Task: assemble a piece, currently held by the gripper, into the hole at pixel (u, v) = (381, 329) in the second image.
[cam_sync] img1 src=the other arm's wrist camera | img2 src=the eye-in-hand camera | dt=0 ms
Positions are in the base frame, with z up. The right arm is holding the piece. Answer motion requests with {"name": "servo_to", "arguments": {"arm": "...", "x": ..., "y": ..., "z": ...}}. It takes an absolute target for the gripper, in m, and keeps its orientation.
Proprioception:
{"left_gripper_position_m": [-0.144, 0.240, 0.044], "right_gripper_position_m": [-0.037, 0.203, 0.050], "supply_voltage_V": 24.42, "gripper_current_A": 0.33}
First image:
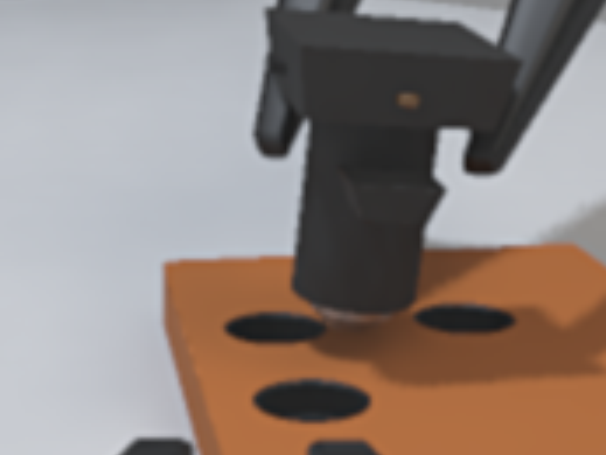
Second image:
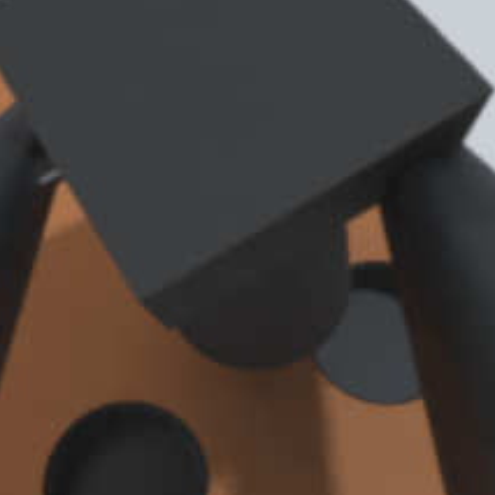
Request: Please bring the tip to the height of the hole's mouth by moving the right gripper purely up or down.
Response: {"name": "servo_to", "arguments": {"arm": "right", "x": -0.037, "y": 0.203, "z": 0.047}}
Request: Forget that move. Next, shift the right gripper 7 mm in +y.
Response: {"name": "servo_to", "arguments": {"arm": "right", "x": -0.037, "y": 0.210, "z": 0.050}}
